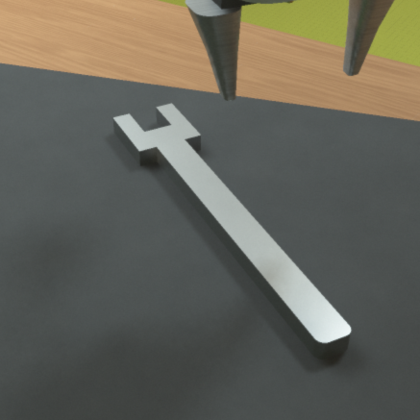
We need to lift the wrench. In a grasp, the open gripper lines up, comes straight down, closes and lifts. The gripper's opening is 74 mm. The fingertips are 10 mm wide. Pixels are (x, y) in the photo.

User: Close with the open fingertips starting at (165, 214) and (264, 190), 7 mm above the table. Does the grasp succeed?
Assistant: Yes.
